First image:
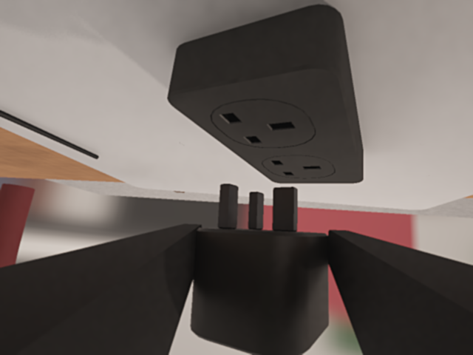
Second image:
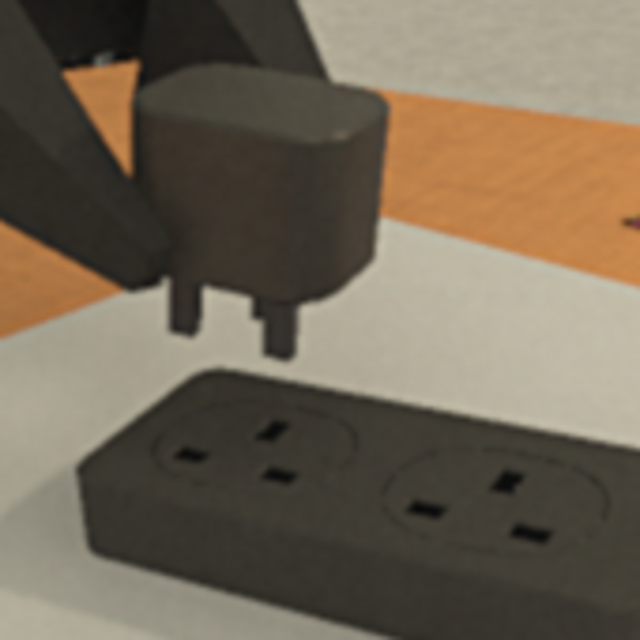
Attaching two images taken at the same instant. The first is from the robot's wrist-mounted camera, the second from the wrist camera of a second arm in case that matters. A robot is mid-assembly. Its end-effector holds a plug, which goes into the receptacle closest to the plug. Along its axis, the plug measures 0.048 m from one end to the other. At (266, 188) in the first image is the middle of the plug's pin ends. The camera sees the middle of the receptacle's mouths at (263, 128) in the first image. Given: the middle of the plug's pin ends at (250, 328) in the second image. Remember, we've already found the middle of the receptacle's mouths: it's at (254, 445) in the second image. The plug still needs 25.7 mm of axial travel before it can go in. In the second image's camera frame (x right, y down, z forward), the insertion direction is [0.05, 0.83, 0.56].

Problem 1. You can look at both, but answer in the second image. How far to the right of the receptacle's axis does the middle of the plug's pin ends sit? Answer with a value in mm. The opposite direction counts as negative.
+0.6
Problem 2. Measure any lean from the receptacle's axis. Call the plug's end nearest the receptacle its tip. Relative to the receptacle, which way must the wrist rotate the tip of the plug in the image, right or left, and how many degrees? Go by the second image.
Right, 6 degrees
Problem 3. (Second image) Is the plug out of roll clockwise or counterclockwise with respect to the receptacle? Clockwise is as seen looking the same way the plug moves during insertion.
counterclockwise
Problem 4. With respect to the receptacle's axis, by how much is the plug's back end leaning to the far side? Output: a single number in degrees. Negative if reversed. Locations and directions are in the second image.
-2
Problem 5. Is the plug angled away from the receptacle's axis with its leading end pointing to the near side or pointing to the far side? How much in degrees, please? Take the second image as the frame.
2 deg to the far side
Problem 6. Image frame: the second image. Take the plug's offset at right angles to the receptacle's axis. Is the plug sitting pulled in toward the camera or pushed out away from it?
Pushed out away from the camera, 4.6 mm.
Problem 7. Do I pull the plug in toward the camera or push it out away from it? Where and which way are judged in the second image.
Pull it in toward the camera, 4.6 mm.
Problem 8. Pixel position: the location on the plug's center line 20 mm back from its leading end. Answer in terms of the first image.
(265, 242)
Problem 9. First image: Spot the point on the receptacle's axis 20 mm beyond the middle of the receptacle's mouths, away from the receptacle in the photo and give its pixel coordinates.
(259, 174)
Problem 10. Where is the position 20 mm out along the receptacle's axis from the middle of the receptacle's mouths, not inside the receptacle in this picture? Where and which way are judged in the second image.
(249, 362)
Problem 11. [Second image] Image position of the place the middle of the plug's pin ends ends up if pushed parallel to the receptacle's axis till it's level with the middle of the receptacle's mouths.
(257, 435)
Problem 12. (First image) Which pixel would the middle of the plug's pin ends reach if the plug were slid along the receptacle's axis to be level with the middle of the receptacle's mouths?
(271, 125)
